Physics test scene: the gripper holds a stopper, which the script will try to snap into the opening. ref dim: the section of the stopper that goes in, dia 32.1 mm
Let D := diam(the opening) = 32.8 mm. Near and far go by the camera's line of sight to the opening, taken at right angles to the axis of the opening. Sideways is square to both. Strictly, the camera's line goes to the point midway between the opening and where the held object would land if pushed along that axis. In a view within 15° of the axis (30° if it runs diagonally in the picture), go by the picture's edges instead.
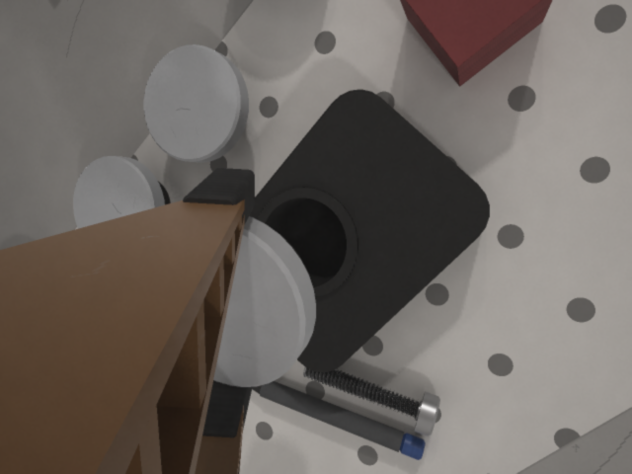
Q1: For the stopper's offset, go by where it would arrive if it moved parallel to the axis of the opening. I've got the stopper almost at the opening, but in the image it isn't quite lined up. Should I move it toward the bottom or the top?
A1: top
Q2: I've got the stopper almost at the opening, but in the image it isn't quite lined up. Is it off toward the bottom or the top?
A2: bottom
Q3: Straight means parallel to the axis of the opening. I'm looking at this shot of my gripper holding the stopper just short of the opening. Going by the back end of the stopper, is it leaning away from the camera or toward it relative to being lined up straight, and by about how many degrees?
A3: Away from the camera, 6°
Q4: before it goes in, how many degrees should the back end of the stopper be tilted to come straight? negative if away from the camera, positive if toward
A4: +6°
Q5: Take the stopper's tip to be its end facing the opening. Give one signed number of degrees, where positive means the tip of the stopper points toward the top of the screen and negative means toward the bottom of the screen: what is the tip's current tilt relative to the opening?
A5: 10
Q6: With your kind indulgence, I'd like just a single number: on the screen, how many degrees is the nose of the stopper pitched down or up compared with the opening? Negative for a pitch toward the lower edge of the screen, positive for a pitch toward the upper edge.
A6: +10°
